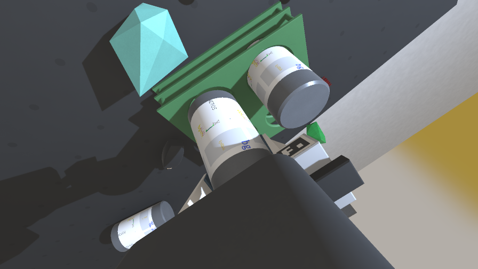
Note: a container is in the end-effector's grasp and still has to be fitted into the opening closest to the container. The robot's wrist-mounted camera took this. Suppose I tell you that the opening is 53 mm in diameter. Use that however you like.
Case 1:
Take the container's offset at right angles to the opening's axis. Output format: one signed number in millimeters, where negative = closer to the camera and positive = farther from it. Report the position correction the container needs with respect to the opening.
6.6
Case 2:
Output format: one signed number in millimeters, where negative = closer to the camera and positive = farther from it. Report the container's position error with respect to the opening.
-6.6
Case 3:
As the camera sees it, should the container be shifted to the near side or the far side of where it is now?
the far side
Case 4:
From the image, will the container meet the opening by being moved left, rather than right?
No
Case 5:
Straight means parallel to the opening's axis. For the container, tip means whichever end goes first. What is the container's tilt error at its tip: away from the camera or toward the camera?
The tip is off by 2.3° away from the camera.
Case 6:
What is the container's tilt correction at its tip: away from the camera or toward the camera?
The tip needs 2.3° toward the camera.
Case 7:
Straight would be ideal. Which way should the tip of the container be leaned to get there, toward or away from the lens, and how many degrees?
Toward the lens, 2.3°
